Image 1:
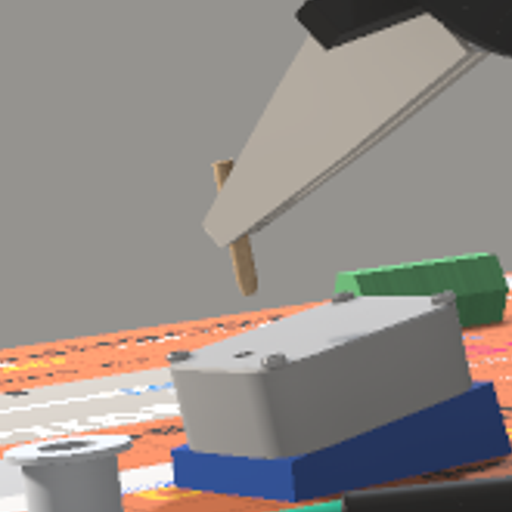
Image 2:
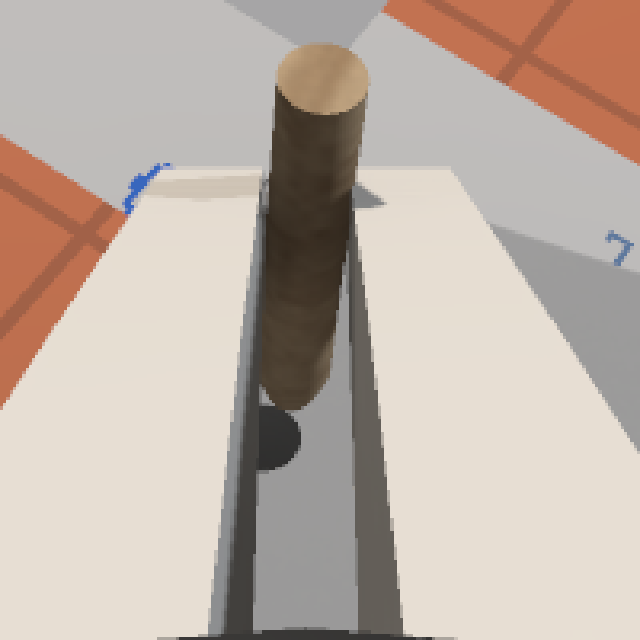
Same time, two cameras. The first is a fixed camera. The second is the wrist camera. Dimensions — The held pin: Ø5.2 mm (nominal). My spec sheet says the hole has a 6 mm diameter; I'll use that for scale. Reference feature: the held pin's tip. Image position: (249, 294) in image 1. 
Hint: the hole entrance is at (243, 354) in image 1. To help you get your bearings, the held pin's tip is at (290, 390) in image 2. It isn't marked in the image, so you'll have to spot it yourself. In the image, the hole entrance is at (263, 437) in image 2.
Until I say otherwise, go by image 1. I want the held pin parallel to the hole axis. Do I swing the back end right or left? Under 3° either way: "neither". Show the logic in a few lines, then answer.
Leading end at (249, 294)
30 mm back along its center line: (226, 178)
If it were straight, that would be at (222, 179)
The difference has a component of 3.7 px right
At about 3.98 px/mm, that's 3.7 / 3.98 = 0.9 mm
Its back end leans asin(0.9 / 30) = 2° that way, so its leading end points left
Final answer: neither
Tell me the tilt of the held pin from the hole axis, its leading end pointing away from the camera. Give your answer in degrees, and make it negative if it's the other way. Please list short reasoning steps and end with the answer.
If it were straight, the held pin would be seen about 81° from end-on
It's seen about 84° from end-on
Its back end leans 84 - 81 = 3° farther from the camera, so its leading end points closer to the camera
Final answer: -3
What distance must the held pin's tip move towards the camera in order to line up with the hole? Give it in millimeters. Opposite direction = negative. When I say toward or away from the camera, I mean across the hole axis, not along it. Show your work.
Image 1: leading end at (249, 294), hole at (243, 354)
Image 2: leading end at (290, 390), hole at (263, 437)
Let g be the gap along the axis, d the offset away from image 1's camera, and s the offset to the right in image 1
s ≈ 5.0 mm
In image 1 it looks 14.6 mm out along the axis: 0.98 g + 0.18 d = 14.6
In image 2 it looks 2.0 mm across the axis (right is positive): 0.85 d + 0.52 s = 2.0
Solving: g = 15.0 mm, d = -0.7 mm
Final answer: -0.7
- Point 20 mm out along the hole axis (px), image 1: (226, 279)
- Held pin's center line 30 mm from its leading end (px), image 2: (318, 126)
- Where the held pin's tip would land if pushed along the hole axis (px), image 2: (291, 490)
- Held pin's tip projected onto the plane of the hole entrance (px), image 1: (263, 350)
